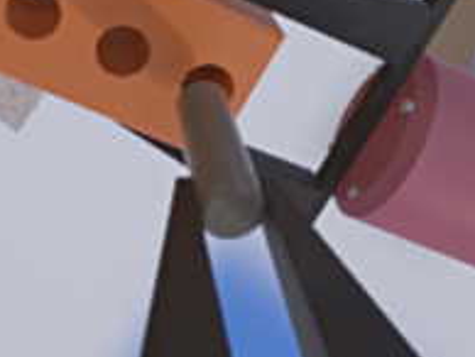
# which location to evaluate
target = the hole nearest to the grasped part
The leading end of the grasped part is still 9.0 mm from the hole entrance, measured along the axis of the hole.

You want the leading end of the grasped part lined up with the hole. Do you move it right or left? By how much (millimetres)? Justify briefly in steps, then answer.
Leading end at (201, 103), hole at (207, 89)
Gap along the axis ≈ 9.0 mm
Pushed straight in, it lands at (198, 90)
Its miss has a component of 9.2 px left
Scale that way ≈ 3.18 px/mm
Offset = 9.2 / 3.18 = 2.9 mm
Answer: right, 2.9 mm

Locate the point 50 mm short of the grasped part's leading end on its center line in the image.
(225, 191)

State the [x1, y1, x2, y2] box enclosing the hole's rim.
[180, 64, 233, 113]

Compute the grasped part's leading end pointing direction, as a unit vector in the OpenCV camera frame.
[-0.03, -0.45, 0.89]

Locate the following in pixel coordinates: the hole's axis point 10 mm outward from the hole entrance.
(211, 102)
